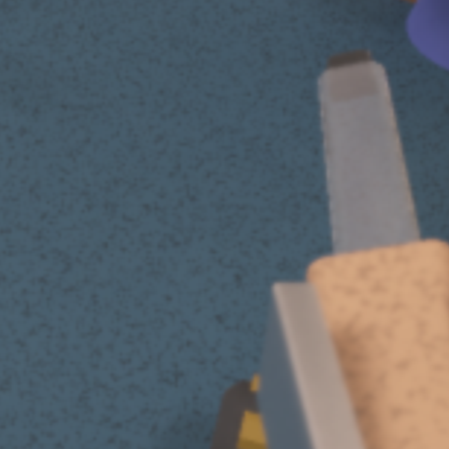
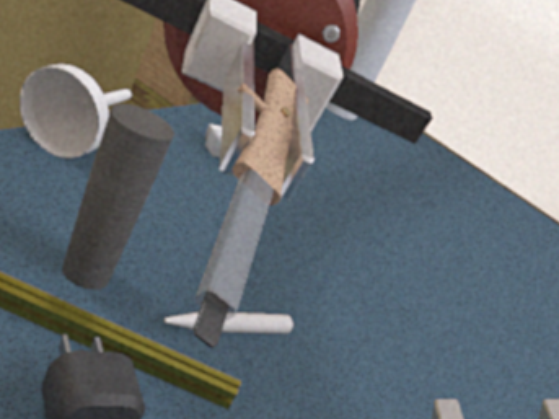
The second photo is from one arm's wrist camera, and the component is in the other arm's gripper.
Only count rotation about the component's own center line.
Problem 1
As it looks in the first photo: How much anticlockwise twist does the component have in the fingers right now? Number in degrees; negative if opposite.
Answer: 17.2

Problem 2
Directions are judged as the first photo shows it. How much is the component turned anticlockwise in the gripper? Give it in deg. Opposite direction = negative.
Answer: 17.2

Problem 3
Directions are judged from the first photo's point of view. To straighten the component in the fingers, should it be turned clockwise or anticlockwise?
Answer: Clockwise

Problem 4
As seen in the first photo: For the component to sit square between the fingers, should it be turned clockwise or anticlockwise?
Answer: Clockwise
